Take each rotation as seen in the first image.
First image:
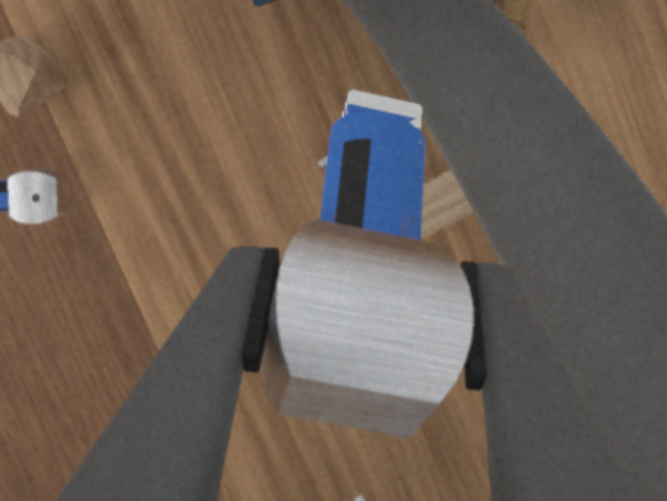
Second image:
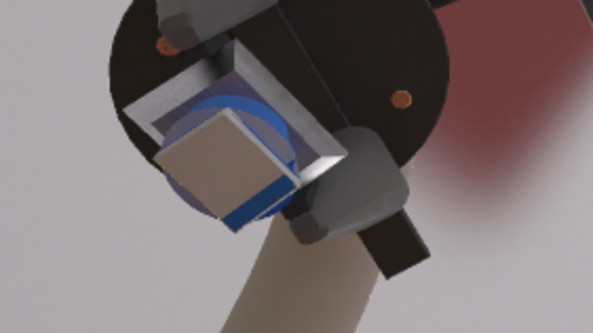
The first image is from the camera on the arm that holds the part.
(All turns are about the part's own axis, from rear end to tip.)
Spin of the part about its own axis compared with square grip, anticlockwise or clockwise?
Clockwise
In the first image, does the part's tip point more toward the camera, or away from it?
Away
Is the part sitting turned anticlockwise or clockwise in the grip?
Clockwise
